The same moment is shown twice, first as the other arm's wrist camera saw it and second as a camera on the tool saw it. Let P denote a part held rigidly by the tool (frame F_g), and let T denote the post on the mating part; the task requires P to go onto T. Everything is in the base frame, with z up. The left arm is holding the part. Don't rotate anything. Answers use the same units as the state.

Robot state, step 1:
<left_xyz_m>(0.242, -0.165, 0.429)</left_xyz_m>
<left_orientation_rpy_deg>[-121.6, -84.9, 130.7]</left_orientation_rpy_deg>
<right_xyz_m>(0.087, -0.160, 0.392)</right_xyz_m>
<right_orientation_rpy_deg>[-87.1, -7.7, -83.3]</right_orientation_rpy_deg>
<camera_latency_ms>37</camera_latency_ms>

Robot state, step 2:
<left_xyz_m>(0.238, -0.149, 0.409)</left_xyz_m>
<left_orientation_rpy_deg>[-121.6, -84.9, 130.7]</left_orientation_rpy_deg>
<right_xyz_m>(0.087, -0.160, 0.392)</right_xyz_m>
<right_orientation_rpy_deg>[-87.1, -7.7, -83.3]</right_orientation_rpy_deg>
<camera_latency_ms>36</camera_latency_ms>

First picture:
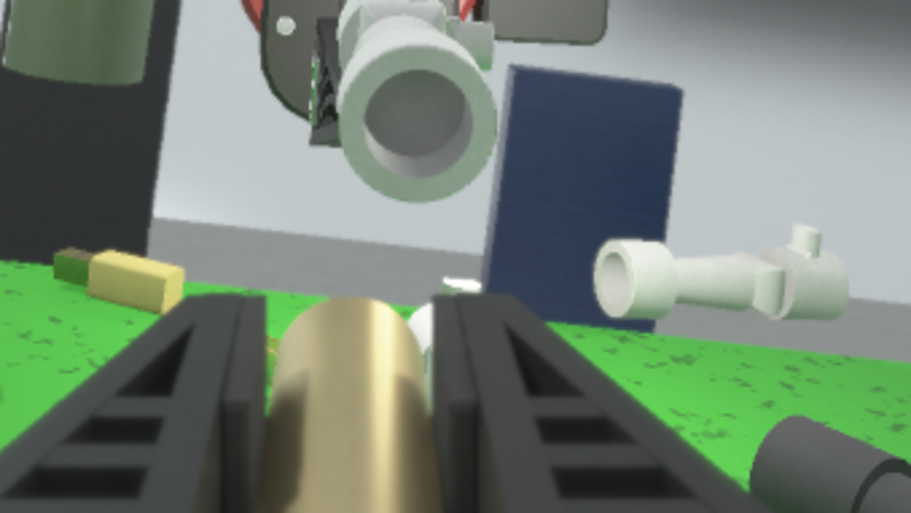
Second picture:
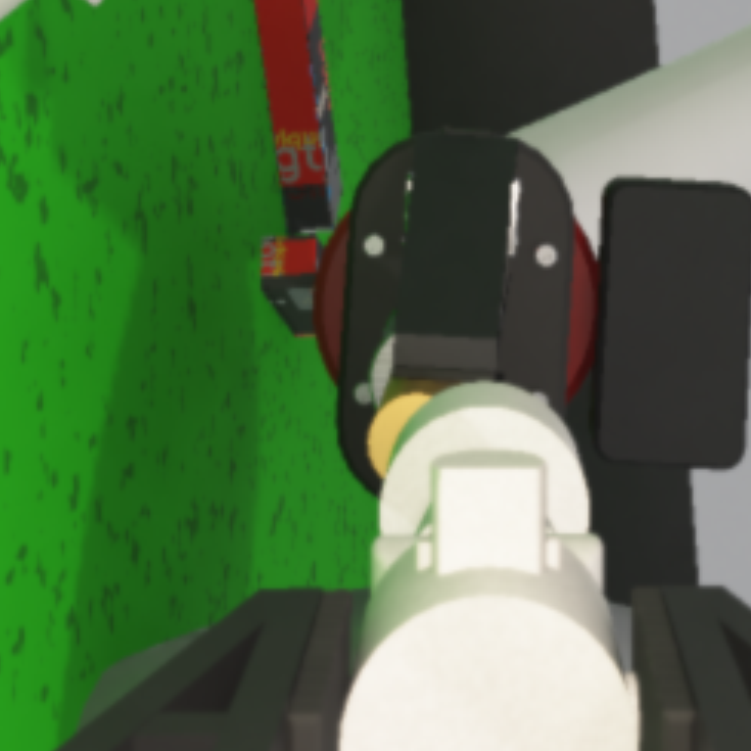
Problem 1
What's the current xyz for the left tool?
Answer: (0.238, -0.149, 0.409)
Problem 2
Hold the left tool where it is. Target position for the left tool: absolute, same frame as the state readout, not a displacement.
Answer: (0.238, -0.149, 0.409)
